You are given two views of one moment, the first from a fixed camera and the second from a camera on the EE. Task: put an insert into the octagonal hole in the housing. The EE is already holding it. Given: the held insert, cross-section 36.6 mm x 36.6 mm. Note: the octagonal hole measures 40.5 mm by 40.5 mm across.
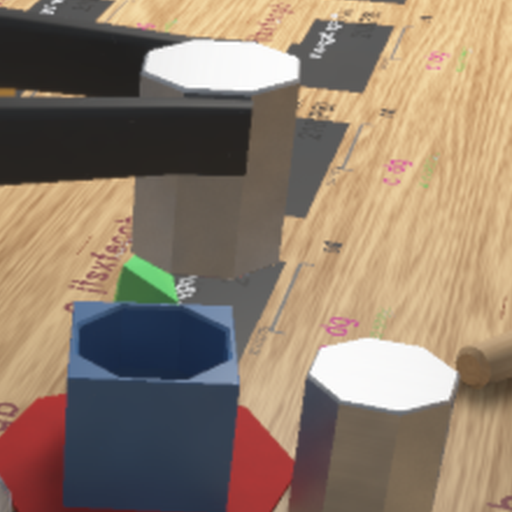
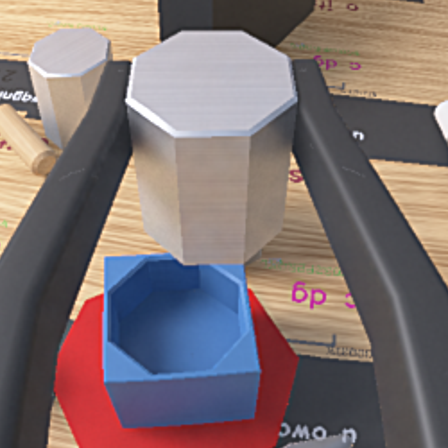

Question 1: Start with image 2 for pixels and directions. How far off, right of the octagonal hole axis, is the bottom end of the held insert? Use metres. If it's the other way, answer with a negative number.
0.012
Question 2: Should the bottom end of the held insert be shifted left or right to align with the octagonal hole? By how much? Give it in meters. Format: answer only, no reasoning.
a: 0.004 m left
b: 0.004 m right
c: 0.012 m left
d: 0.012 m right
c
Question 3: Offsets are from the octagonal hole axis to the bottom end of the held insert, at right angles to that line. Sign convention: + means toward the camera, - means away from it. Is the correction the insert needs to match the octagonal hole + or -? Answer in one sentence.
The correction is +.
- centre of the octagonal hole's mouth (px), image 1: (152, 340)
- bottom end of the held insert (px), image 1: (205, 247)
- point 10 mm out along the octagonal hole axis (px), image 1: (155, 307)
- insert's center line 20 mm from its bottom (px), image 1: (212, 173)
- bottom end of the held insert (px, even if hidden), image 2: (212, 211)
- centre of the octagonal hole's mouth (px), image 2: (176, 311)
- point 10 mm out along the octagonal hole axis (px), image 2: (174, 294)
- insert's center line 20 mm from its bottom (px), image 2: (212, 160)
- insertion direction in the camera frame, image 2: [-0.02, 0.75, 0.66]
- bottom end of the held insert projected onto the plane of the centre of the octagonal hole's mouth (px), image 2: (213, 277)
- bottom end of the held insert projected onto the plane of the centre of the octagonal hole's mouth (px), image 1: (195, 364)
